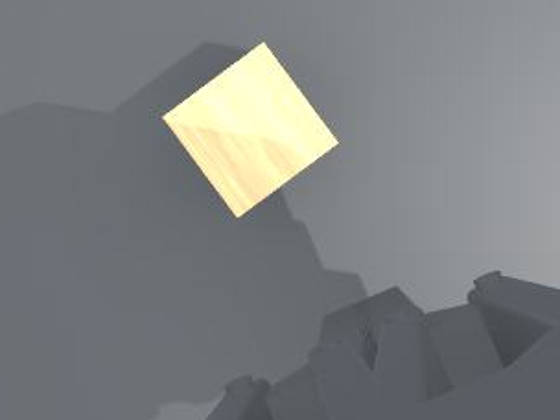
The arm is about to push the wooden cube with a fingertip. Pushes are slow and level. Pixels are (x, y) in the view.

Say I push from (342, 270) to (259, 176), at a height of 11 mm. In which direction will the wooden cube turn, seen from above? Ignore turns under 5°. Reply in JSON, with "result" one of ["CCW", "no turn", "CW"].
{"result": "CW"}
